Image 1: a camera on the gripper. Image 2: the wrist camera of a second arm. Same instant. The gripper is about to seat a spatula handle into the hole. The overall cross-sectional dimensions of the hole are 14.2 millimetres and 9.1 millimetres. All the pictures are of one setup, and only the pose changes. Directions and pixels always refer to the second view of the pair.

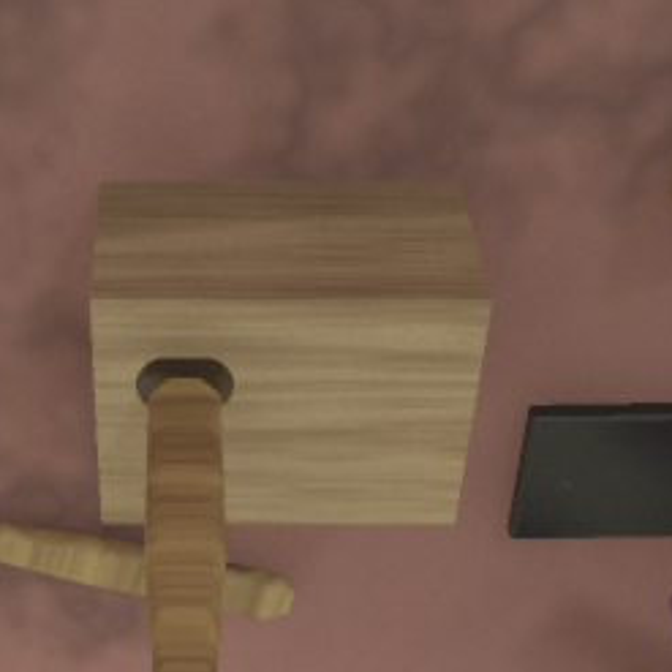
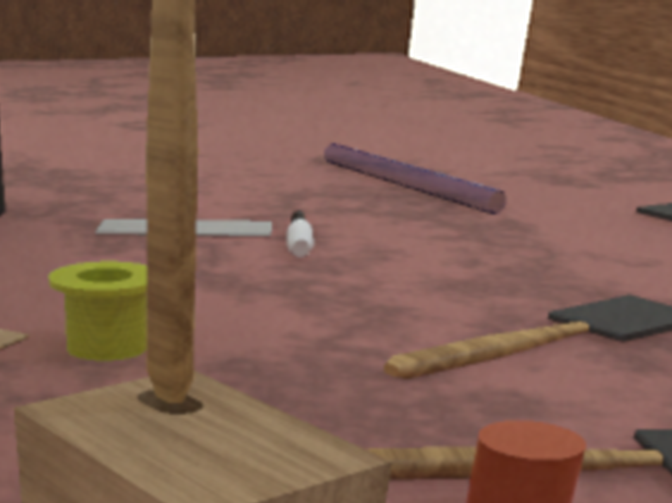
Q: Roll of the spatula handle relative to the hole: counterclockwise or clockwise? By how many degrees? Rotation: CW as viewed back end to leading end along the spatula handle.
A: 0.0°
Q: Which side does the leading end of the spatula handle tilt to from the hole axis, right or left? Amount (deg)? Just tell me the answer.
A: 0.0°

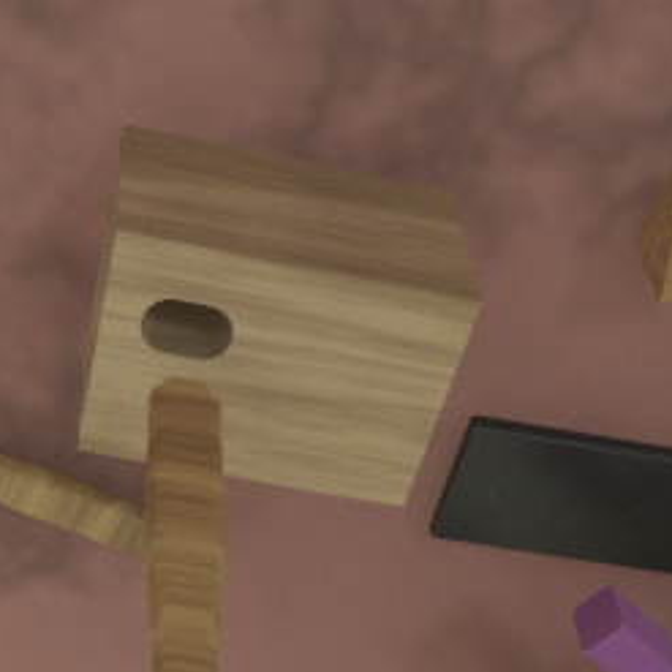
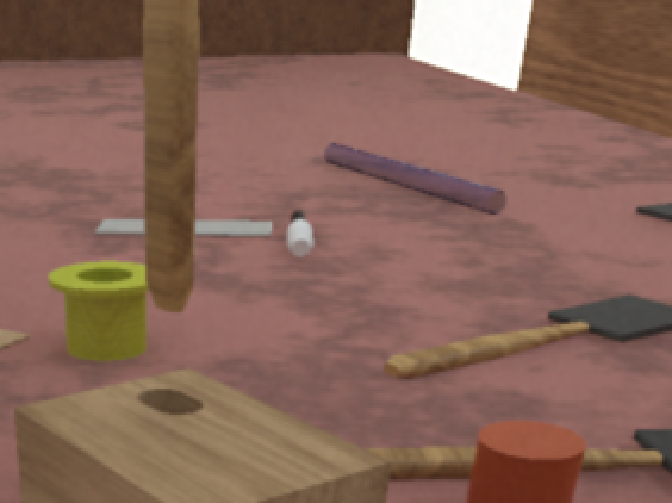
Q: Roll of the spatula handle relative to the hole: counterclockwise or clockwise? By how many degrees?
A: 0.0°
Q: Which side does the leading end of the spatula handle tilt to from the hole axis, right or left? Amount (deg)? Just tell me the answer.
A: right, 0.1°

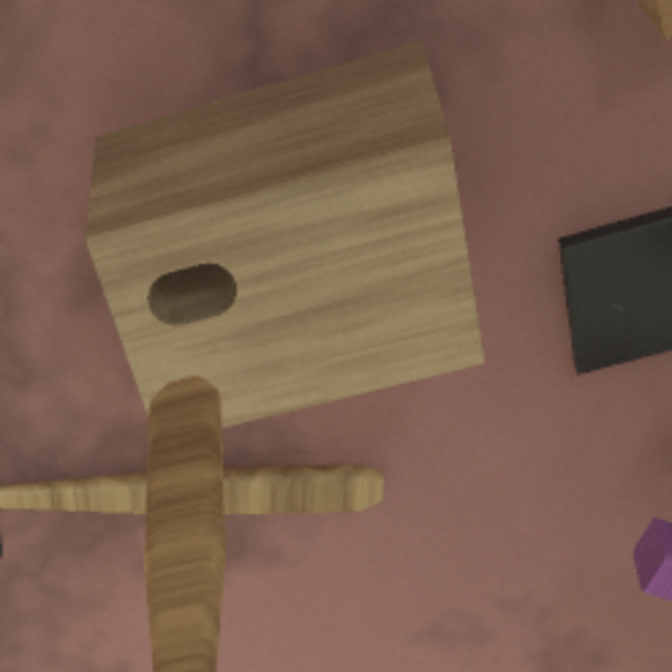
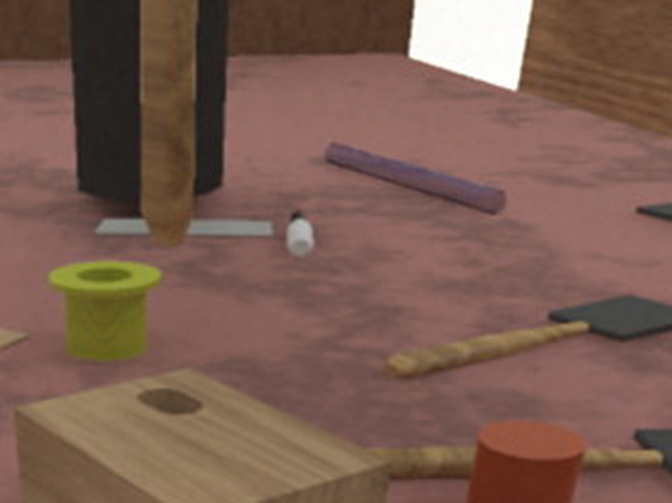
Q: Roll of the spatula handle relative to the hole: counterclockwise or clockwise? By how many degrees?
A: 0.0°
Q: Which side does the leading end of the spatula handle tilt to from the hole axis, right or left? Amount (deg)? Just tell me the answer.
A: right, 0.2°

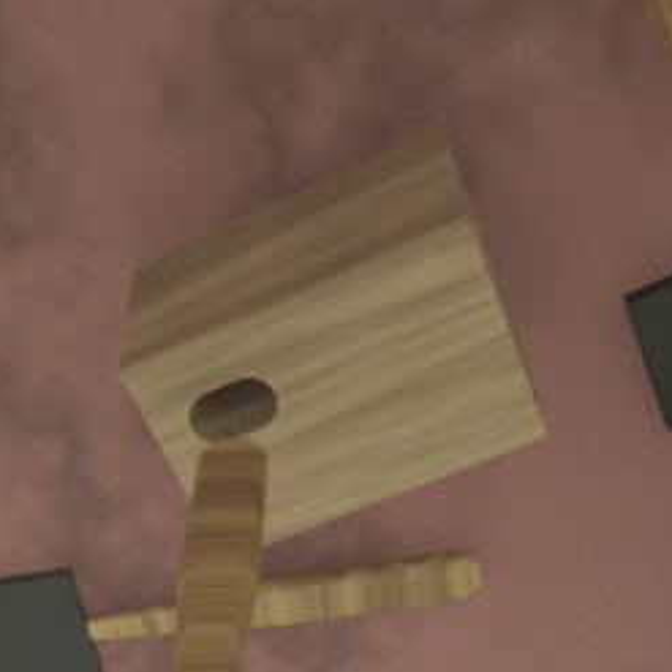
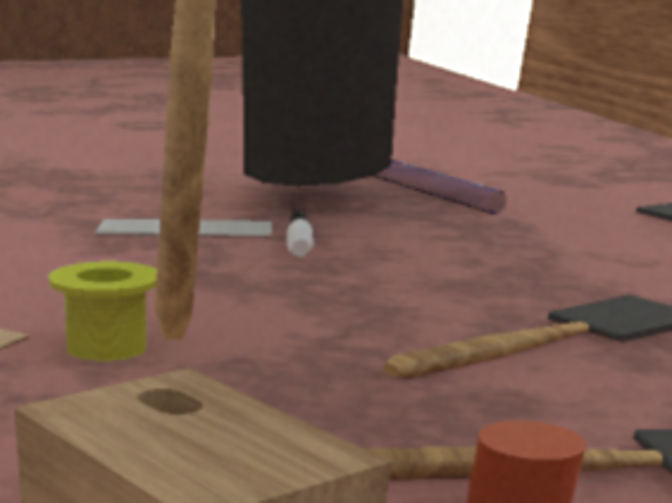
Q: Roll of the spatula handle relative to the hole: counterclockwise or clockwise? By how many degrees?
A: clockwise, 21.5°
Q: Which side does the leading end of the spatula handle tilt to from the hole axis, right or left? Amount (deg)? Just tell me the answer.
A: left, 3.7°

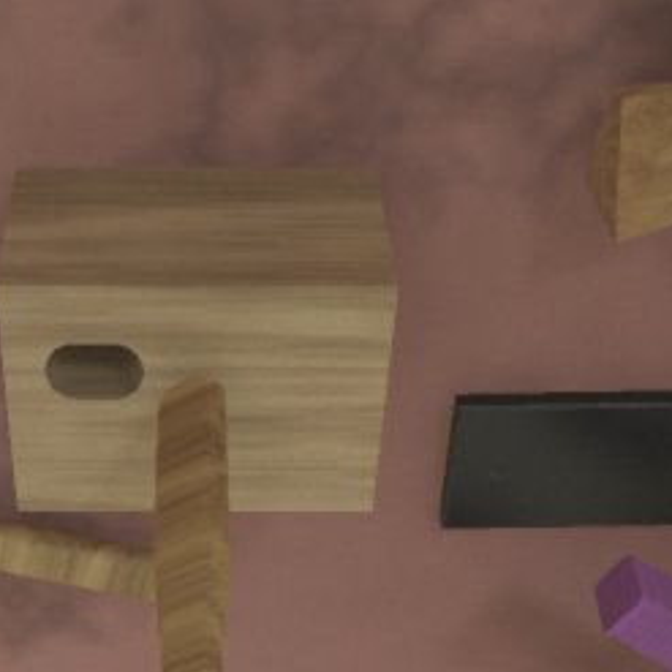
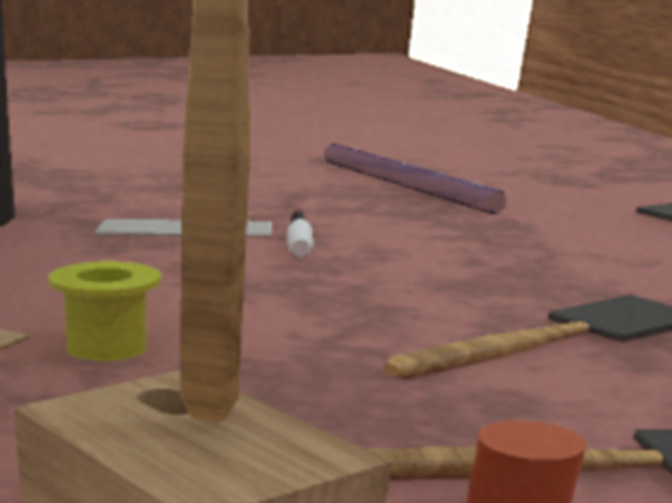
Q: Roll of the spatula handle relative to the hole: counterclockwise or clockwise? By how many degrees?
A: counterclockwise, 28.8°
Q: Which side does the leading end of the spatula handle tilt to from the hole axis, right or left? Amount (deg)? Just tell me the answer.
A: 0.0°

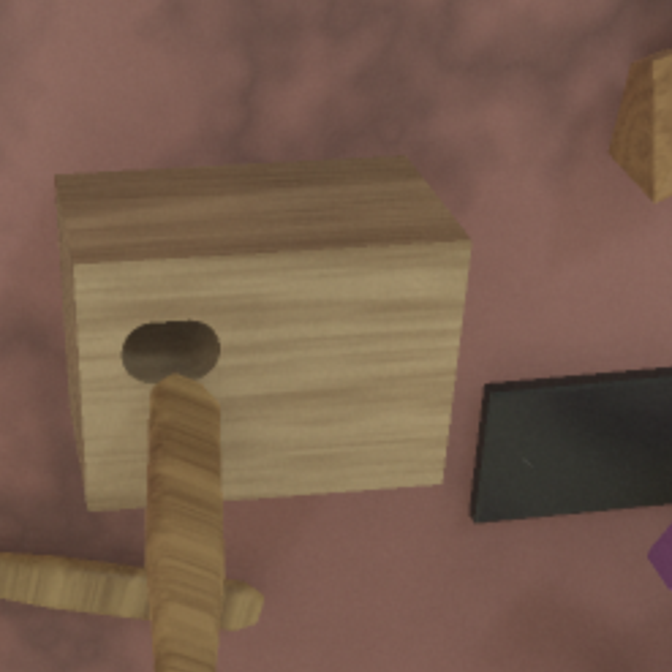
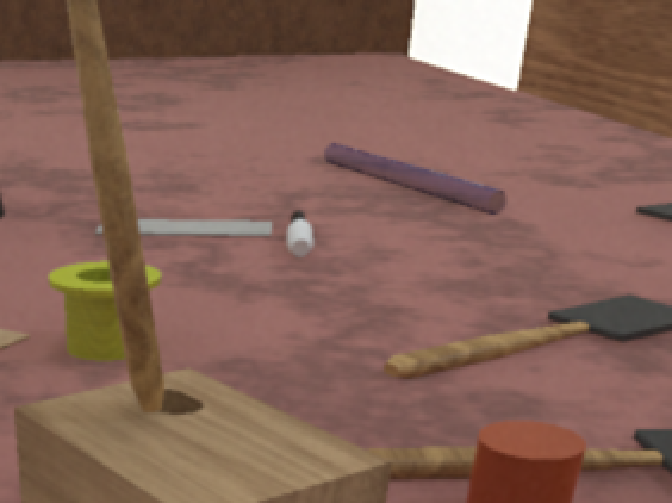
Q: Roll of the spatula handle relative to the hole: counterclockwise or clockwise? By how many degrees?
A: clockwise, 24.1°
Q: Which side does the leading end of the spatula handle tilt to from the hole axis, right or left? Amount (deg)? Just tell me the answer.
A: right, 9.5°
